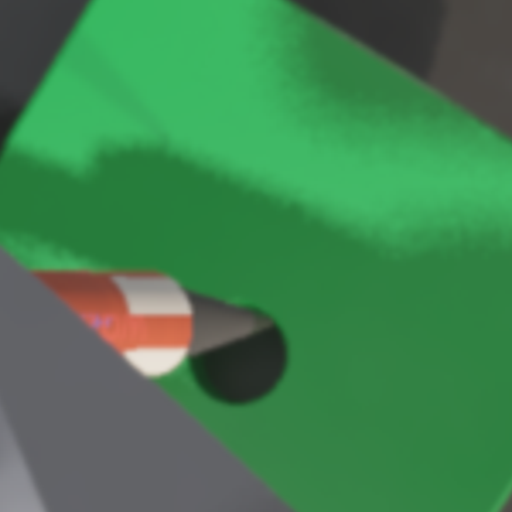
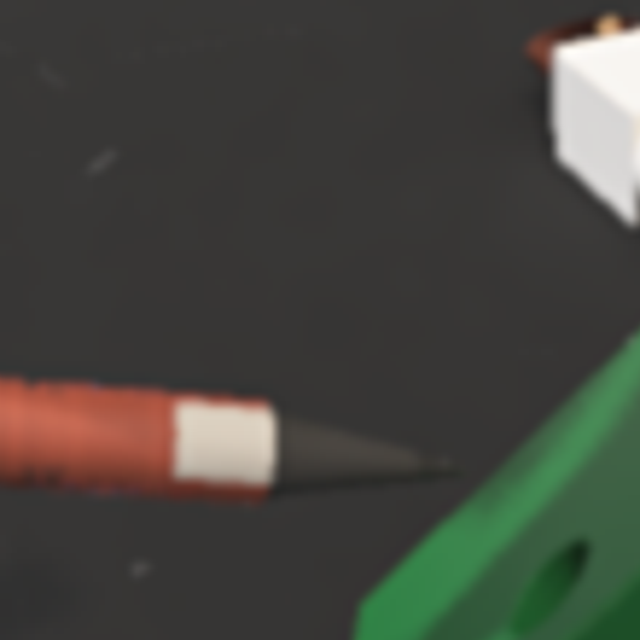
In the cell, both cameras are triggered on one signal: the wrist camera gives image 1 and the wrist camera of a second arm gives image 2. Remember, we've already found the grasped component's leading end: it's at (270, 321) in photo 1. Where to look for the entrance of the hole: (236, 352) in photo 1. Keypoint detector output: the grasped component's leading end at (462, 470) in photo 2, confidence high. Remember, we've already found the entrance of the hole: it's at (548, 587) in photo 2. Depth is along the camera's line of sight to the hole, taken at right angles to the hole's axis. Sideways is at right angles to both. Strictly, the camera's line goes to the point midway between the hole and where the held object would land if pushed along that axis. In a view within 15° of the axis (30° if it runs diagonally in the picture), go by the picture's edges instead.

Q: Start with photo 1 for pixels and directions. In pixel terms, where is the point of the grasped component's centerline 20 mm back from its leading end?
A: (139, 323)
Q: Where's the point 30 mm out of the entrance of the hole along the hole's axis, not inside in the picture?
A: (220, 343)
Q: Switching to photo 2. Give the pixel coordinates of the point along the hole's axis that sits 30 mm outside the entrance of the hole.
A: (282, 378)
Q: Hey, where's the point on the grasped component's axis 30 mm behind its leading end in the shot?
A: (125, 443)
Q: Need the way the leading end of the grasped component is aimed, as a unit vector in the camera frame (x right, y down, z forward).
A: [0.95, 0.02, 0.31]
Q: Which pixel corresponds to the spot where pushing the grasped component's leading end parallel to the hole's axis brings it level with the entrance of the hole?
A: (563, 550)
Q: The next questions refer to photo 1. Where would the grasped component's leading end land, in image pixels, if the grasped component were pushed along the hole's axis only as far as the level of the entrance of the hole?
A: (272, 326)
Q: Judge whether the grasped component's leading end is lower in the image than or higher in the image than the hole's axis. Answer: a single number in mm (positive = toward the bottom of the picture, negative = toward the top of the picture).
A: -2.7
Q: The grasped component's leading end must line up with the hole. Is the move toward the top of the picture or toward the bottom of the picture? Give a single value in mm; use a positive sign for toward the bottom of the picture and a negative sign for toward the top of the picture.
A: 2.7
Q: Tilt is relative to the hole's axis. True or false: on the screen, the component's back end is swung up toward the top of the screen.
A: False
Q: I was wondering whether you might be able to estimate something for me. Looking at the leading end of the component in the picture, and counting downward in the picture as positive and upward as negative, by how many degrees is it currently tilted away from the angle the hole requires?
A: -3°
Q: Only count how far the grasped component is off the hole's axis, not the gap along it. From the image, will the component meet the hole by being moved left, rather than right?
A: Yes
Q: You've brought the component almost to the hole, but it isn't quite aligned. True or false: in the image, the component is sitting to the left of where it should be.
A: False
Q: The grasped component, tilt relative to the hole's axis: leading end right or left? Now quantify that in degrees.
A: right, 32°
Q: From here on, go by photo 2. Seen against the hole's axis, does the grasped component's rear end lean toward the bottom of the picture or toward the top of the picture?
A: down
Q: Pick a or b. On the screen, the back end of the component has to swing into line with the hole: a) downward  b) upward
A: b
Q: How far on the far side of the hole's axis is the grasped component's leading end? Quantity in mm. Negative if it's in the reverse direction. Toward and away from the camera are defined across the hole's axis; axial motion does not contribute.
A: 3.1
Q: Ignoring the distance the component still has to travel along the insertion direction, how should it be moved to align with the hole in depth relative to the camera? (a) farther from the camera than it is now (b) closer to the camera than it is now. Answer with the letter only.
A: b
